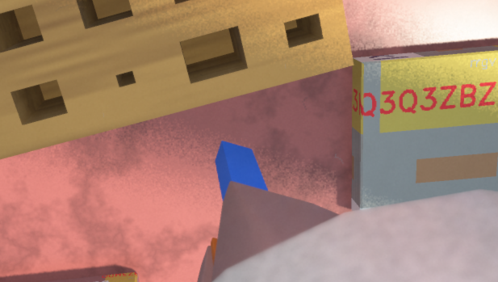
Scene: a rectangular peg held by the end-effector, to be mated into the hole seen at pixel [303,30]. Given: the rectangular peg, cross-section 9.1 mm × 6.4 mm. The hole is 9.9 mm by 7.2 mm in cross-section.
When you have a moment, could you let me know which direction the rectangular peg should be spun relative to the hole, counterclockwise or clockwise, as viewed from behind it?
Counterclockwise

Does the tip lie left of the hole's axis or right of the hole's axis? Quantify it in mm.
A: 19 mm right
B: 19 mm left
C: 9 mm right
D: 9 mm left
B

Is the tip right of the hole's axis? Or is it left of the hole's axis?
left

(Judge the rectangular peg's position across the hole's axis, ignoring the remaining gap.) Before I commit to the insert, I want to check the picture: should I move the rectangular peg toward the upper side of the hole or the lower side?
Move it toward the upper side in the picture.

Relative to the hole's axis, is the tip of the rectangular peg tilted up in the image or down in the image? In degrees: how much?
1° up
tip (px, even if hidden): [233, 154]
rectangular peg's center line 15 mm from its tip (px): [238, 171]
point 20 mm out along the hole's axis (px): [321, 38]
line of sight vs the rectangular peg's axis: 19°

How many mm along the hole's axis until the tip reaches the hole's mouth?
Unclear when looking along the axis: roughly 0 to 8 mm. A look from the side would settle it.
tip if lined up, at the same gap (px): [307, 32]
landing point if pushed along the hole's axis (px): [231, 149]
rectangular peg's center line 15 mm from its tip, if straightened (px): [239, 170]
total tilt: 2°
